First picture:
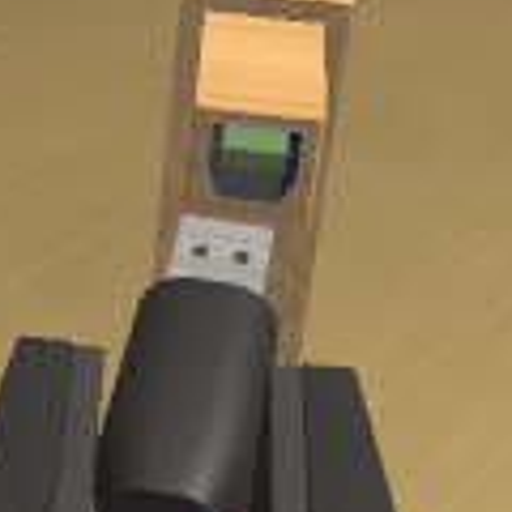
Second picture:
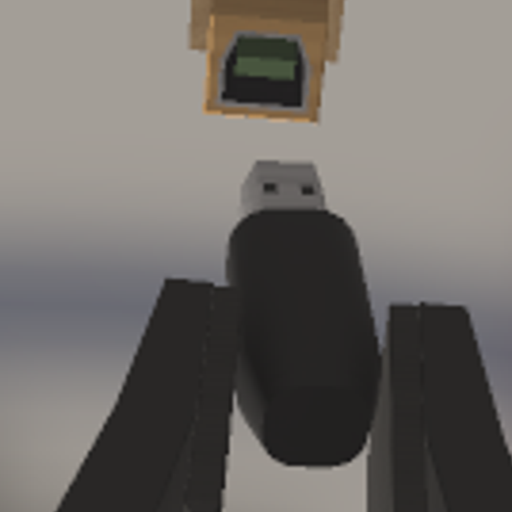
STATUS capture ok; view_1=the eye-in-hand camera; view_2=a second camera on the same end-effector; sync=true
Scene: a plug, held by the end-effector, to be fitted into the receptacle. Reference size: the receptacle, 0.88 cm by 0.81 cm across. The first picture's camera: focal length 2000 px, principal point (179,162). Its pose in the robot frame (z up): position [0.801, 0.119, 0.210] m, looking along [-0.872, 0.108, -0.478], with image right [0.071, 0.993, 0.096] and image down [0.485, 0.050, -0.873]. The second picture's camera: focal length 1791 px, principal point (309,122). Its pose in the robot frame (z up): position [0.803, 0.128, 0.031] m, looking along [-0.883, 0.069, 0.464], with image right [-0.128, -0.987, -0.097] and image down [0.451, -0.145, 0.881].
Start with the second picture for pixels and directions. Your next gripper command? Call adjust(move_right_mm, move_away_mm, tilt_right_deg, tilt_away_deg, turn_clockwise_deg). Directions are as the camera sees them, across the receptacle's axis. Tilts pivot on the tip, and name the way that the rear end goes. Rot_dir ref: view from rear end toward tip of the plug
adjust(-2.2, -2.6, -5, 1, 0)
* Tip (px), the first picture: (224,255)
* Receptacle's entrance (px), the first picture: (253,164)
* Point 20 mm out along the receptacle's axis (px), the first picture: (248,271)
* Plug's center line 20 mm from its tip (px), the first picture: (193,387)
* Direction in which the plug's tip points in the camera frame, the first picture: [0.14, -0.48, 0.86]
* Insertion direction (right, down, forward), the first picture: [0.06, -0.47, 0.88]
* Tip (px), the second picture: (281,193)
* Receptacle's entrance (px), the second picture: (265,71)
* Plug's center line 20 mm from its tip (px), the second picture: (297,303)
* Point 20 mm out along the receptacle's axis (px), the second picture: (260,160)
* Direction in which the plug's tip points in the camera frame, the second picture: [-0.09, -0.45, 0.89]
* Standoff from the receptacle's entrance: 21.8 mm
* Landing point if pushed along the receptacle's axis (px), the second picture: (284,93)
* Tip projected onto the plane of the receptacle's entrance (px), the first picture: (232,140)
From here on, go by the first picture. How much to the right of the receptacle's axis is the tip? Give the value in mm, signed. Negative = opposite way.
-2.2
